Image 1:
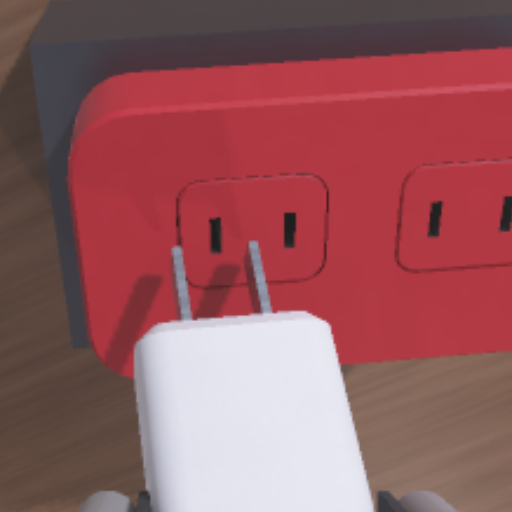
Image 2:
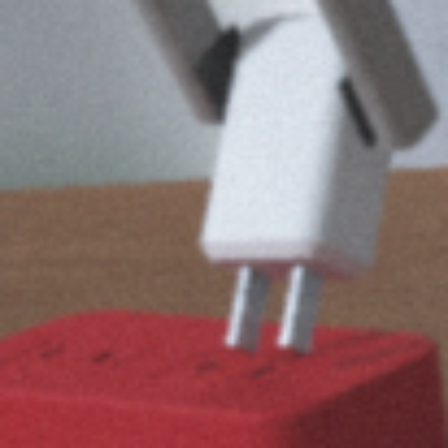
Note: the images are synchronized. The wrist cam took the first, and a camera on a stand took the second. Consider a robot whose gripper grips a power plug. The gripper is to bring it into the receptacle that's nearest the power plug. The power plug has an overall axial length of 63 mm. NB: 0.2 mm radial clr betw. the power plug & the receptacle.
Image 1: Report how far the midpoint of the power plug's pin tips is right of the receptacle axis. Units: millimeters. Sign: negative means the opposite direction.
-7.4
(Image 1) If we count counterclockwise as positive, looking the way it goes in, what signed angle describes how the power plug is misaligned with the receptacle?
-3.8°
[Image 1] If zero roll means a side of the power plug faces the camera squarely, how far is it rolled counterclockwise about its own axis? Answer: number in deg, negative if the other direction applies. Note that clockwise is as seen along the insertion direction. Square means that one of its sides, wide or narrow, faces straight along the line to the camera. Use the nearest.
-10.9
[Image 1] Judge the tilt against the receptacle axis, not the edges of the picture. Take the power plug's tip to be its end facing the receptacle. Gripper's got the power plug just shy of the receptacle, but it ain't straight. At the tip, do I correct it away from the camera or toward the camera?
Away
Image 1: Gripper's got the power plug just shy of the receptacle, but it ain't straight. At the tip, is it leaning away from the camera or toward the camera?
Toward
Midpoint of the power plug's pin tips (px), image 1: (212, 251)
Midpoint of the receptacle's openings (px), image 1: (252, 233)
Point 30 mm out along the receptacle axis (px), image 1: (284, 327)
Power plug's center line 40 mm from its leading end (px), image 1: (253, 490)
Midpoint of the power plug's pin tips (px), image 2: (268, 351)
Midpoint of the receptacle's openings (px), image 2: (235, 368)
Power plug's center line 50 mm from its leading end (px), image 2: (317, 95)
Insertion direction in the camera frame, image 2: [0.07, 0.93, 0.35]
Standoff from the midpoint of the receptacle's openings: 3.6 mm
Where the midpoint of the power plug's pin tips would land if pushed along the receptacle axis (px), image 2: (270, 369)
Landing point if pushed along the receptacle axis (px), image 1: (210, 242)
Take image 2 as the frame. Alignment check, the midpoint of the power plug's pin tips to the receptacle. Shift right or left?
Left
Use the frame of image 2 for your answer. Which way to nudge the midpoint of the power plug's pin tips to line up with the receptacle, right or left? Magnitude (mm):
Left, 6.3 mm
